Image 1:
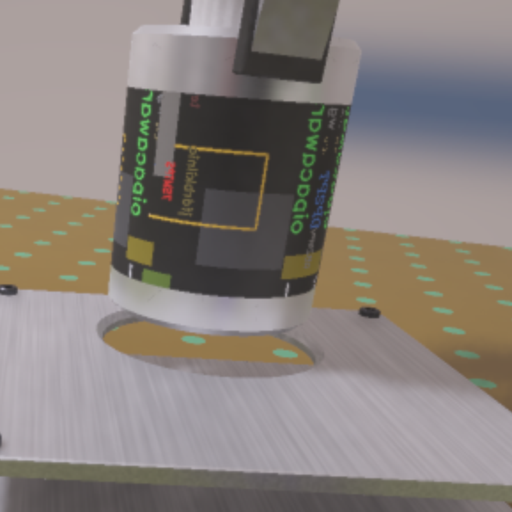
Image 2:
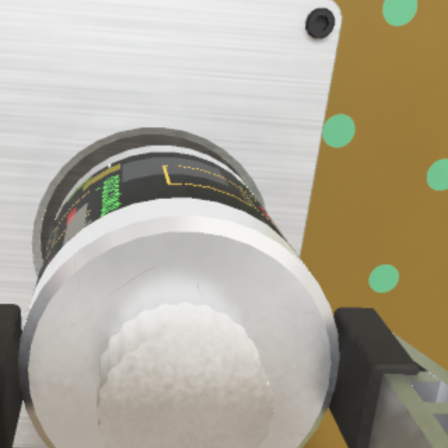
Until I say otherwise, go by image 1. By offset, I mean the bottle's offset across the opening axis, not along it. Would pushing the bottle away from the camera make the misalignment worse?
Yes
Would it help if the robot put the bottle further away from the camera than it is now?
No
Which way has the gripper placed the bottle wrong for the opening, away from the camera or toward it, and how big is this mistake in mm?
Away from the camera, 1 mm.
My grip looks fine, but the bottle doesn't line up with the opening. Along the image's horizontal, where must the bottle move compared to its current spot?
To the right of it.
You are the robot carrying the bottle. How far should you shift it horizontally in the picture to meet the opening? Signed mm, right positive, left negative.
+2 mm
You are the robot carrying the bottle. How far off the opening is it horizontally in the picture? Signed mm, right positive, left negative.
-2 mm
